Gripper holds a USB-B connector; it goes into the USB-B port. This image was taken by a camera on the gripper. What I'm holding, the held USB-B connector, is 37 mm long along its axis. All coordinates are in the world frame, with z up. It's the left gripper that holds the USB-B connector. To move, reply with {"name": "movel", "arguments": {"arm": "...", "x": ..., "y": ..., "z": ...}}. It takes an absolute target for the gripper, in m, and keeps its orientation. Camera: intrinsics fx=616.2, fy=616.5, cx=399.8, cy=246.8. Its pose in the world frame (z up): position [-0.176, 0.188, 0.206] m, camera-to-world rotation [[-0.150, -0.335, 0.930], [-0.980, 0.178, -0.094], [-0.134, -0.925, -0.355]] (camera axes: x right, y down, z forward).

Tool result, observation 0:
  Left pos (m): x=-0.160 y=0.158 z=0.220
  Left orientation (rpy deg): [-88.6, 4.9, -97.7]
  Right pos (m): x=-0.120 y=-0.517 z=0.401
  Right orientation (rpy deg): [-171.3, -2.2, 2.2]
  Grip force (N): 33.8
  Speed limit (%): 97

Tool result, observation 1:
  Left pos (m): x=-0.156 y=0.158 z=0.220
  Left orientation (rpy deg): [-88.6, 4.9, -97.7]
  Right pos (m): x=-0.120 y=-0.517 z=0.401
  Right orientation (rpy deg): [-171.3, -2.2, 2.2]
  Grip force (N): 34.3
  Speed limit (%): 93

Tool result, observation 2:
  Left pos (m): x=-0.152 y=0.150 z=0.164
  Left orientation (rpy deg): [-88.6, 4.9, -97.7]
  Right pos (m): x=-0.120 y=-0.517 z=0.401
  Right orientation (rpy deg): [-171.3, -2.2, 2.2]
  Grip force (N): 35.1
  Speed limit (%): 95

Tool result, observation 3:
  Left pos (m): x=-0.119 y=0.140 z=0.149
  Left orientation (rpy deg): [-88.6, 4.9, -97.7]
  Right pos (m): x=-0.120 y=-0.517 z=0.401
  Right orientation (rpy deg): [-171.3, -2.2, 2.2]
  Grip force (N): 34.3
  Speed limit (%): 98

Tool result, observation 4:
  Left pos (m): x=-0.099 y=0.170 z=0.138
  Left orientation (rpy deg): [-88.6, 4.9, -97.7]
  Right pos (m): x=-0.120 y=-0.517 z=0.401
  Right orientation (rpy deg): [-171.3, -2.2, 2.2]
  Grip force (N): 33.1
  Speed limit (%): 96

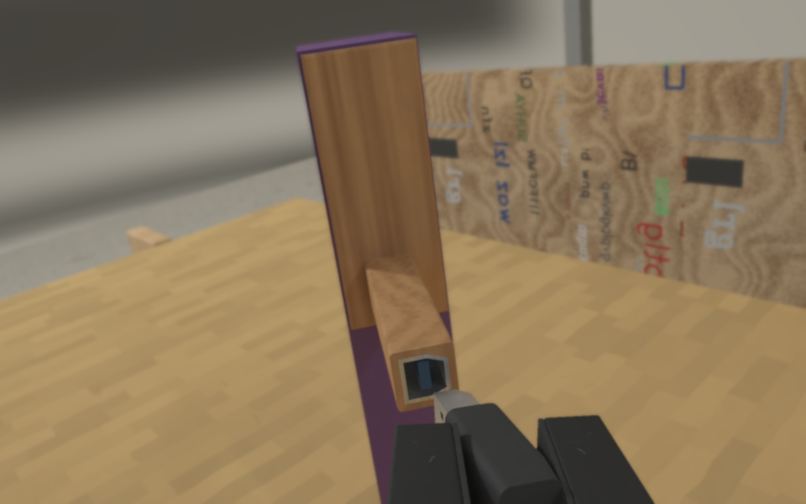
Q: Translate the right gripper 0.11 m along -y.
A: {"name": "movel", "arguments": {"arm": "right", "x": -0.120, "y": -0.627, "z": 0.401}}
